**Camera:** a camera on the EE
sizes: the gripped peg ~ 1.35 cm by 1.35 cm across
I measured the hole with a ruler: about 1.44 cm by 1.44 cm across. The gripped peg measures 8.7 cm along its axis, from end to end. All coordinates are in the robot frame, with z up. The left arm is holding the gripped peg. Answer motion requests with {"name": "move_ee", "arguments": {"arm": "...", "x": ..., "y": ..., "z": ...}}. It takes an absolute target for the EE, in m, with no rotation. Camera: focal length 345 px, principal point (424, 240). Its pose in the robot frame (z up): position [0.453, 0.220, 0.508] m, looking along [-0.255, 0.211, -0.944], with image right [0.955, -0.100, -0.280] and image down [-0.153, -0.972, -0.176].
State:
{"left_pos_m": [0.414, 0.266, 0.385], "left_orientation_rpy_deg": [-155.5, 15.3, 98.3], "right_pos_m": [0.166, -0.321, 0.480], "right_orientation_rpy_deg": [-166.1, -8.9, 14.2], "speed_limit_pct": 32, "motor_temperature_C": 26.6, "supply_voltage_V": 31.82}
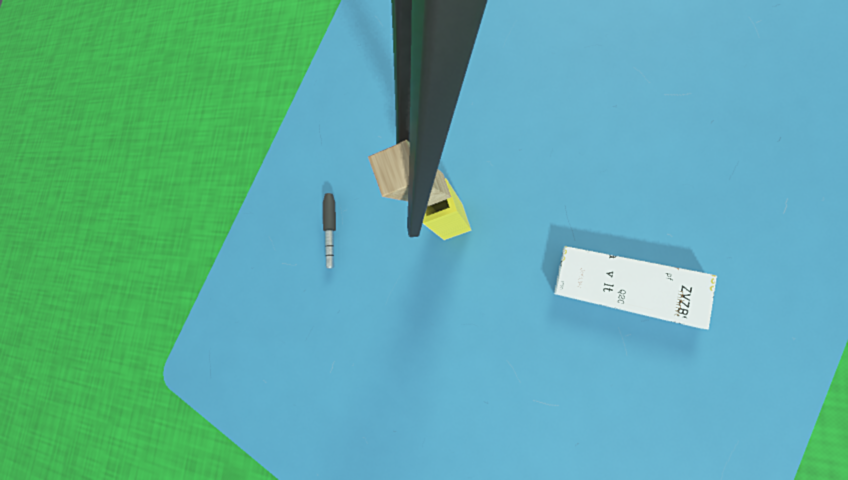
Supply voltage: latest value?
31.82 V
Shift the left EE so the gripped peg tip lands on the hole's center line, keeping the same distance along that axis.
{"name": "move_ee", "arguments": {"arm": "left", "x": 0.411, "y": 0.262, "z": 0.385}}
